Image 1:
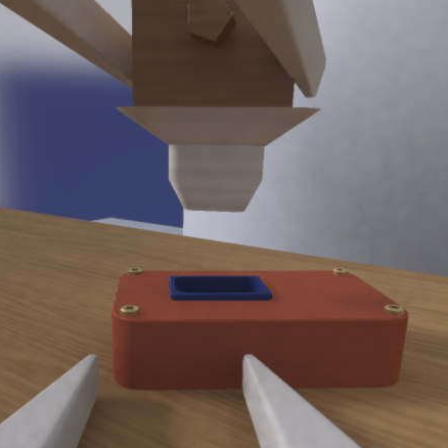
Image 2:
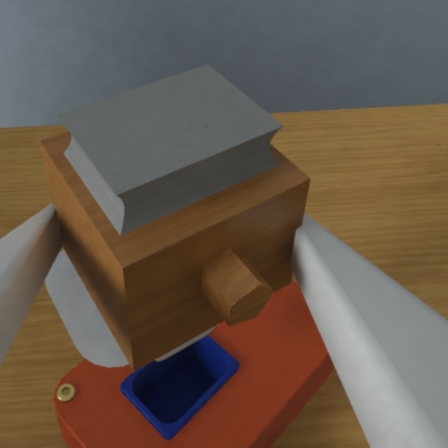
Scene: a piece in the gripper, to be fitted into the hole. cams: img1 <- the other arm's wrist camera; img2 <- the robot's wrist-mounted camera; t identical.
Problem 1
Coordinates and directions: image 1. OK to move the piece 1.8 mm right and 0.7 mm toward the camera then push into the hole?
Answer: No. Twist the piece 13° counterclockwise, as seen from its tail end. Then make that move, and guide it straight in.

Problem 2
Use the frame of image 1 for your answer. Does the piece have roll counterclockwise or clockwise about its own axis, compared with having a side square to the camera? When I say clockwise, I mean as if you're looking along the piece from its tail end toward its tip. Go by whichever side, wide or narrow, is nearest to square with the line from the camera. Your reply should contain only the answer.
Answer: clockwise

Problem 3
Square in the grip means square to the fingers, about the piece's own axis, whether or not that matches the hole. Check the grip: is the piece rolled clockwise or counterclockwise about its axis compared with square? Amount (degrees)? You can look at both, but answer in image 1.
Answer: counterclockwise, 31°
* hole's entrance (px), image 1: (218, 284)
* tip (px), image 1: (215, 208)
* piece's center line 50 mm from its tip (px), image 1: (221, 33)
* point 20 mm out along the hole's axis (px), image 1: (220, 223)
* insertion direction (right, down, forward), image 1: [-0.01, 0.96, 0.29]
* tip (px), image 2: (173, 330)
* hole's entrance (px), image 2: (180, 374)
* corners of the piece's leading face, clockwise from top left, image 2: (133, 329), (190, 299), (213, 331), (154, 364)
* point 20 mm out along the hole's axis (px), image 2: (180, 337)
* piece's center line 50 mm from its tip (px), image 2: (170, 203)
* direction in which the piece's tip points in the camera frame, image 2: [0.00, 0.79, 0.62]
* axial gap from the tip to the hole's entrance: 24.6 mm
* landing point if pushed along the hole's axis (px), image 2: (174, 375)
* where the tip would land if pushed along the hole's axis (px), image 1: (212, 283)
